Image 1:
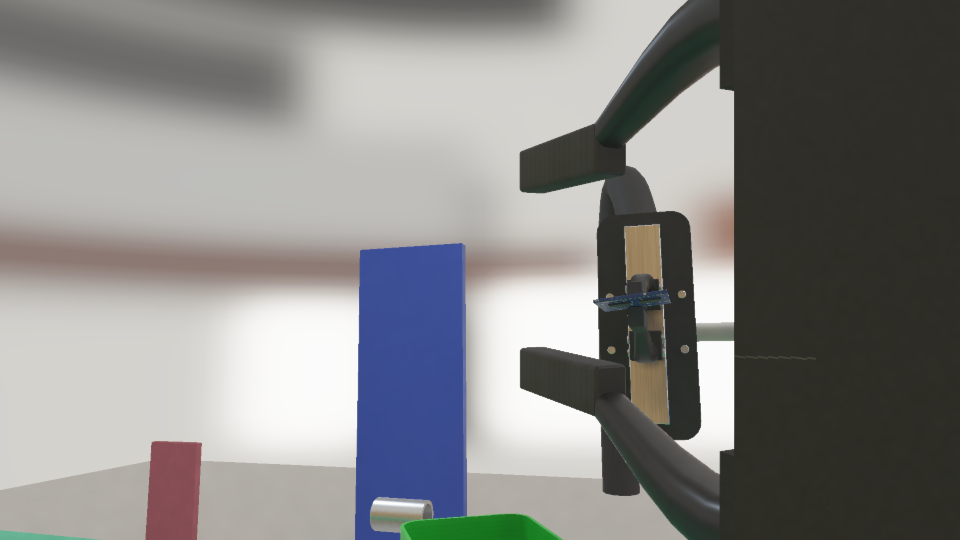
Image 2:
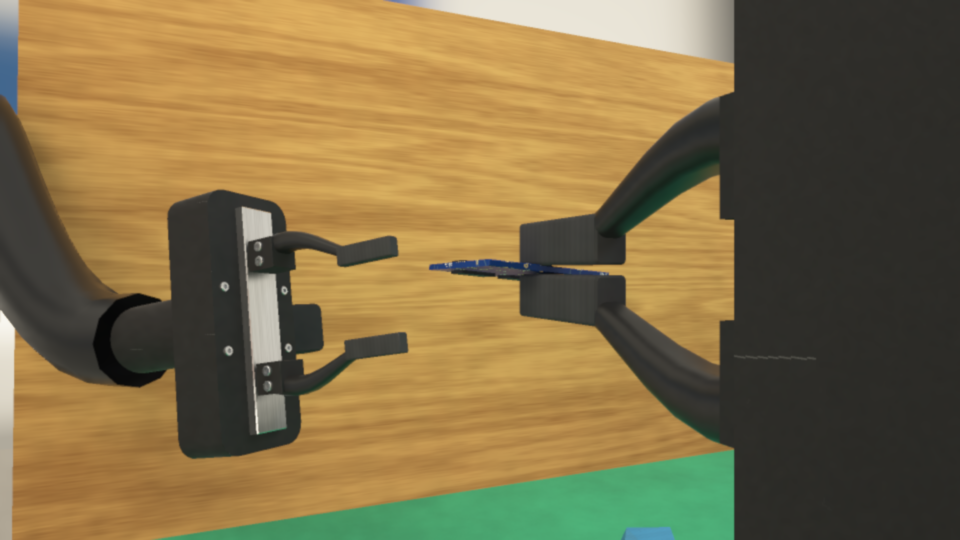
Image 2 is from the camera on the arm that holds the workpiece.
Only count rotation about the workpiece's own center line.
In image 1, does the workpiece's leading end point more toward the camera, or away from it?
toward

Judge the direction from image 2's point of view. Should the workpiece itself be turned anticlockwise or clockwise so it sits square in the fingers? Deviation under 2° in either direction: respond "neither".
anticlockwise

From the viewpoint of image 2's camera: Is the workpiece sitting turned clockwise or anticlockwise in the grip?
clockwise
